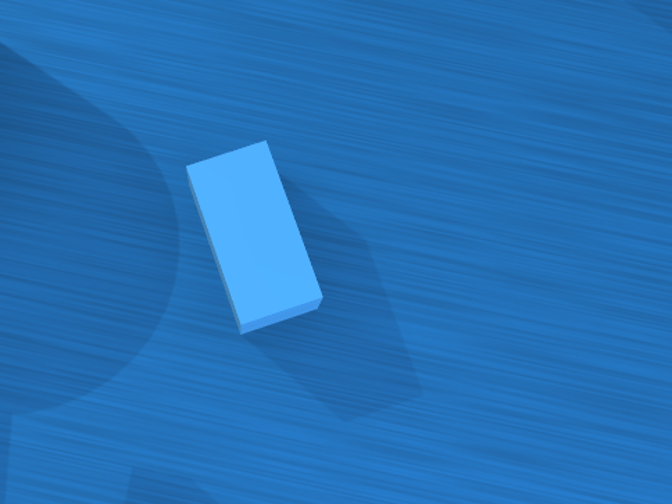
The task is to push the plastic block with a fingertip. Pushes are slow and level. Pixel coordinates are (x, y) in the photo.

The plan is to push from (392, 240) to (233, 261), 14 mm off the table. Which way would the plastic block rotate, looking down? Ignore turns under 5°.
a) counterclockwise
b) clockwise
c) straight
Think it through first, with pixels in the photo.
In the photo, it goes mostly left.
The center of mass is at (253, 238).
The push's line passes below the center of mass.
Pushing left, below the center of mass, turns it clockwise.
Answer: b
